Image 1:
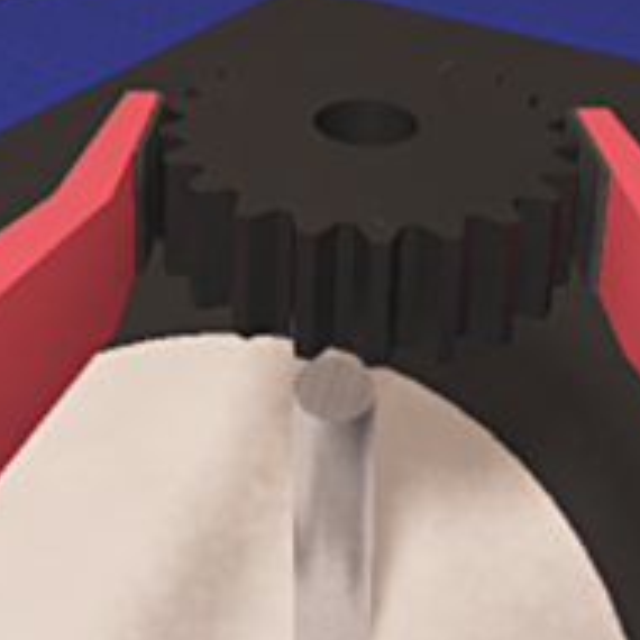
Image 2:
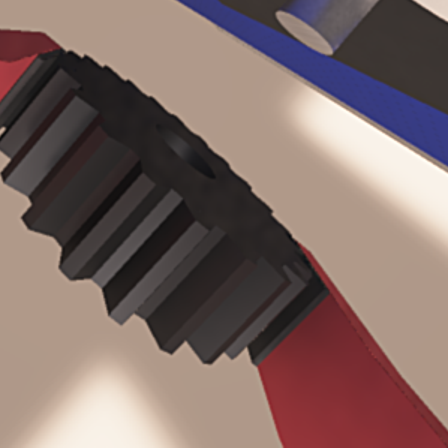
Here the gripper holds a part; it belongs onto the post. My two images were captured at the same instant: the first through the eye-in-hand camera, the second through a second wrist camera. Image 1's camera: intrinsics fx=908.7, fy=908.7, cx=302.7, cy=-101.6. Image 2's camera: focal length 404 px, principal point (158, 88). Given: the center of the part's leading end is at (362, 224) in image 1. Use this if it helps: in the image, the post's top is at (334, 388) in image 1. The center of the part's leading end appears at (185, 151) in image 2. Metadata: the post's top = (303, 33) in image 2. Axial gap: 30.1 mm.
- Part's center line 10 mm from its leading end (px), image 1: (364, 159)
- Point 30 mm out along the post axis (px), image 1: (336, 212)
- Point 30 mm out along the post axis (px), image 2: (198, 157)
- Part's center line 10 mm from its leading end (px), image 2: (150, 191)
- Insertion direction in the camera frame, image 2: [0.63, -0.77, -0.08]
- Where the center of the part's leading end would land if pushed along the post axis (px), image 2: (295, 20)
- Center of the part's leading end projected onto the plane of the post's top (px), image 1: (358, 404)
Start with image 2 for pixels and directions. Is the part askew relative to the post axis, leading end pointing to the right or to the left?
Right
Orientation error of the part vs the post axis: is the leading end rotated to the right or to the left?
Right
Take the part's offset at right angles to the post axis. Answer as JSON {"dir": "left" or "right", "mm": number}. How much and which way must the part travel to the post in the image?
{"dir": "right", "mm": 2.5}
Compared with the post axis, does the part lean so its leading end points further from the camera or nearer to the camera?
Nearer
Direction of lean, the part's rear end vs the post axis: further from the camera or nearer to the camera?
Further
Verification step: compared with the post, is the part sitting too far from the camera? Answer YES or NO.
NO
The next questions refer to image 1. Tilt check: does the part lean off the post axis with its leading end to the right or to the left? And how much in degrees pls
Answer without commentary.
1.0 degrees left
